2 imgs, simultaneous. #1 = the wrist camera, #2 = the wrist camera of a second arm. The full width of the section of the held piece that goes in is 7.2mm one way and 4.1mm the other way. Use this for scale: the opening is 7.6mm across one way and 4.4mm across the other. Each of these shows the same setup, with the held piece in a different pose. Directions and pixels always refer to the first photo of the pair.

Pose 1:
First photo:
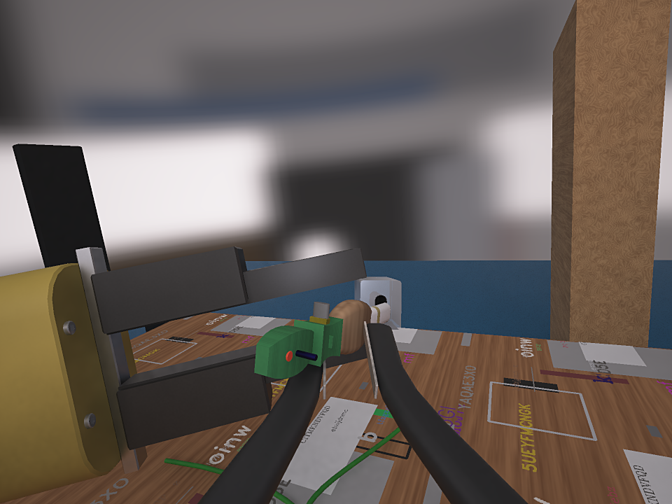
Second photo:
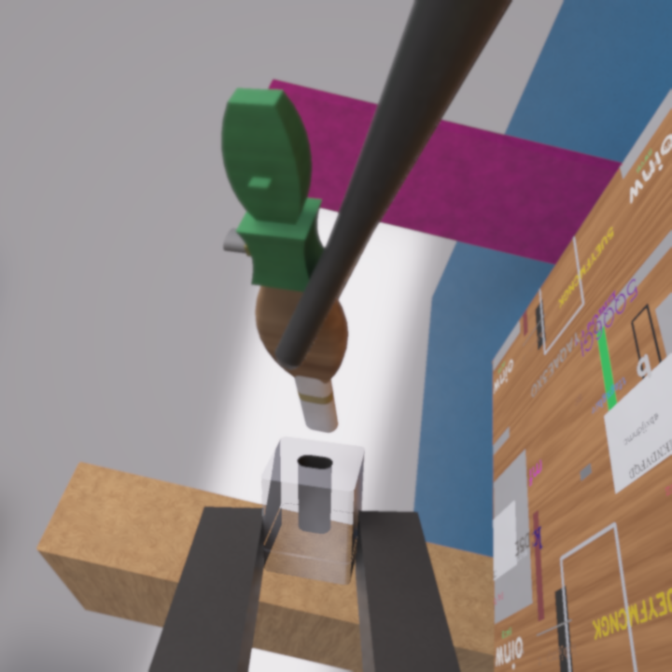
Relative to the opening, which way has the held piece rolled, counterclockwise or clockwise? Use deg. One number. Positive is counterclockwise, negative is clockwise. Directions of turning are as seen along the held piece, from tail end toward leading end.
-5
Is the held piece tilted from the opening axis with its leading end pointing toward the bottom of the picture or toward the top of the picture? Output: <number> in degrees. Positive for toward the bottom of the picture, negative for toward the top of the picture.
1
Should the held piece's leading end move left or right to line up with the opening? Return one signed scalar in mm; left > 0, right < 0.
0.0
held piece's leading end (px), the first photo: (385, 312)
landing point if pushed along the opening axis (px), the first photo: (380, 308)

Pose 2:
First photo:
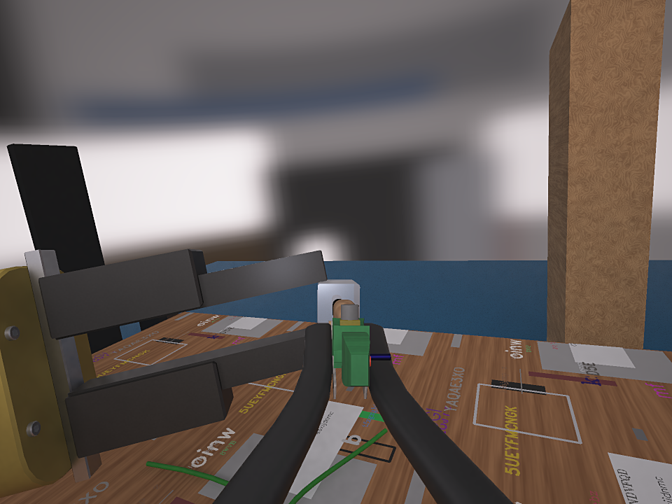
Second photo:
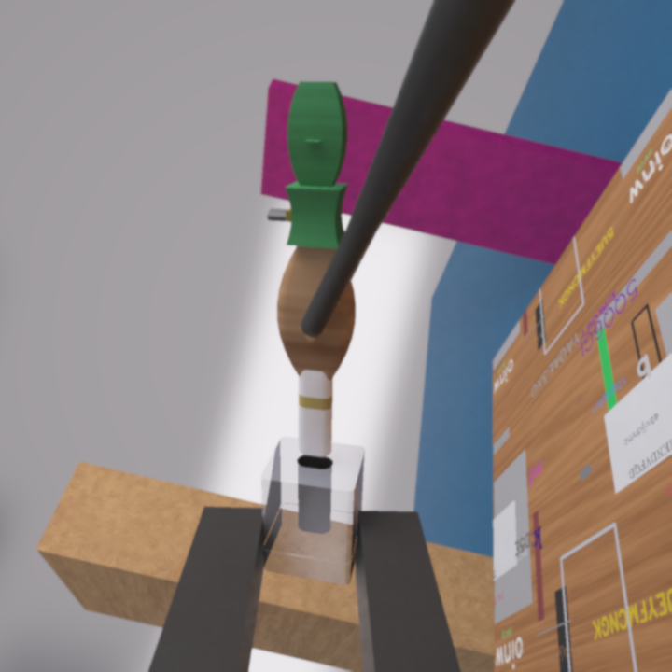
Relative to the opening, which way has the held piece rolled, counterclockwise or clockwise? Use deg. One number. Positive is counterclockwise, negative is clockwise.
0
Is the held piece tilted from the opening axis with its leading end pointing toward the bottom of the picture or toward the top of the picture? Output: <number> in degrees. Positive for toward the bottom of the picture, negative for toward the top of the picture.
0
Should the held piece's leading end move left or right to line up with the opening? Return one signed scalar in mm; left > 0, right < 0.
0.0
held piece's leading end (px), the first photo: (339, 310)
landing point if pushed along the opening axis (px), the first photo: (338, 309)
